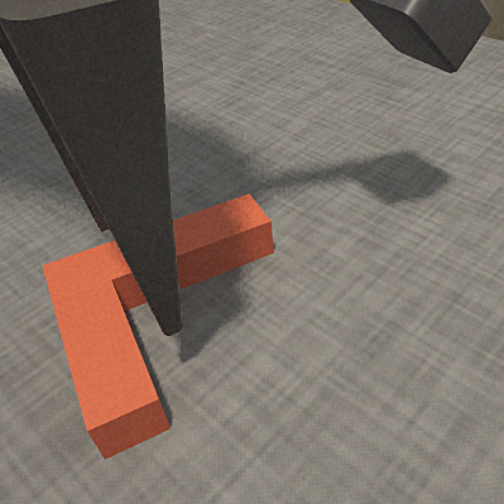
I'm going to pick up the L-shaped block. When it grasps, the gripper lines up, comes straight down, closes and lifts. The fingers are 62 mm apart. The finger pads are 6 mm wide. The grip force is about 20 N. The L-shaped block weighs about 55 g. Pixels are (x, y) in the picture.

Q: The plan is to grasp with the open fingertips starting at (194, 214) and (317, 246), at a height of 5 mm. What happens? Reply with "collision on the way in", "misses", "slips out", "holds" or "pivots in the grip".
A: slips out
